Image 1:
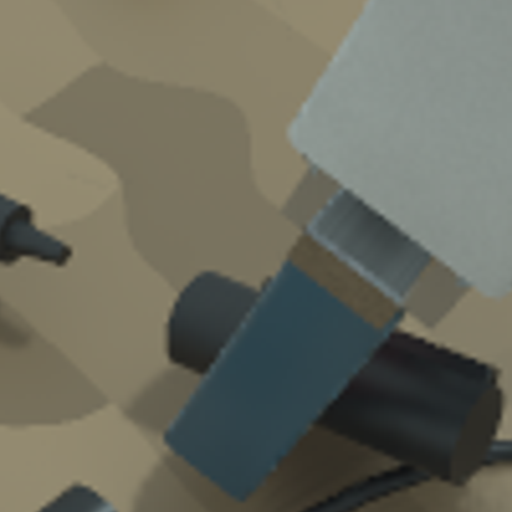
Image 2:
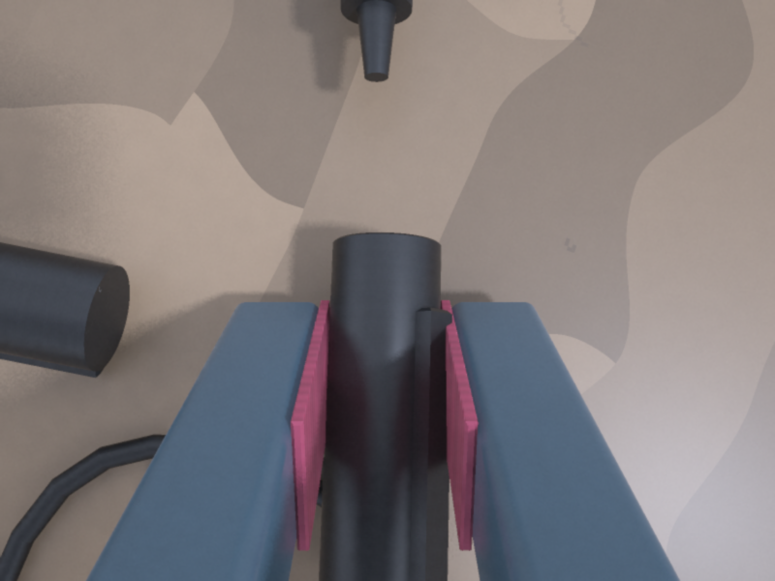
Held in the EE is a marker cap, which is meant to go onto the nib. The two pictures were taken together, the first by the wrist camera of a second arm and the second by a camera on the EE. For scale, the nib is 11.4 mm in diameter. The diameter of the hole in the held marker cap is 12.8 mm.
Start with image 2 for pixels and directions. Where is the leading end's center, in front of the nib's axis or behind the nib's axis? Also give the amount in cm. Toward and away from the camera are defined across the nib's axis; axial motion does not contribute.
Behind, 0.4 cm
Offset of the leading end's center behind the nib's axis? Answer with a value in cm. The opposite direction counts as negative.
0.4
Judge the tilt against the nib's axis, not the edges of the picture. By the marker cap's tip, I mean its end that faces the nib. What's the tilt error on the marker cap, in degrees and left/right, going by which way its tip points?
2° right
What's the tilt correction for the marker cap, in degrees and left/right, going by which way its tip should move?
2° left
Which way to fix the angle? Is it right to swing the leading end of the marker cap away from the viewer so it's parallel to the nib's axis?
No
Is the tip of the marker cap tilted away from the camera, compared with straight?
Yes
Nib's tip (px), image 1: (64, 256)
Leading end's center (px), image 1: (193, 317)
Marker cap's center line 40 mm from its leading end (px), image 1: (418, 411)
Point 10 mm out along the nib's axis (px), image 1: (115, 277)
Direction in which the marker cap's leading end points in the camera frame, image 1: [-0.78, -0.37, 0.50]
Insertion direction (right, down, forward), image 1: [-0.80, -0.37, 0.46]
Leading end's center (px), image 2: (387, 243)
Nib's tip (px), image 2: (376, 77)
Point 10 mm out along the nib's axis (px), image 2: (376, 146)
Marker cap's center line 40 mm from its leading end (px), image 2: (378, 532)
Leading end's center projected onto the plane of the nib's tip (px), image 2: (387, 87)
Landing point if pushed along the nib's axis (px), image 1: (72, 266)
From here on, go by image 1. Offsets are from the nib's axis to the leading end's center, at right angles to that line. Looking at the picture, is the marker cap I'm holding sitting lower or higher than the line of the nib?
lower
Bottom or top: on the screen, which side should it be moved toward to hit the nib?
top
